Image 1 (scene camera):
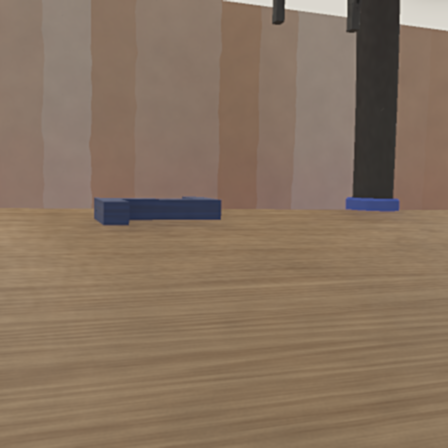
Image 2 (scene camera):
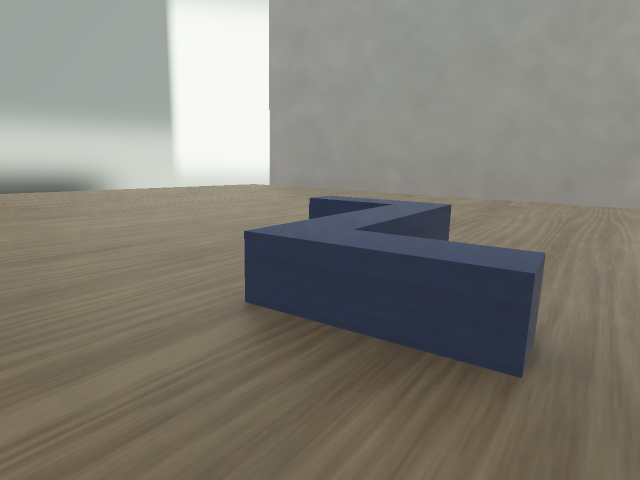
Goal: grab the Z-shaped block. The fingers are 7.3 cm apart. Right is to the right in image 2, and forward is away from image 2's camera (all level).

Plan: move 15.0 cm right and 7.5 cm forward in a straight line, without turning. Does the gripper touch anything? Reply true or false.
false
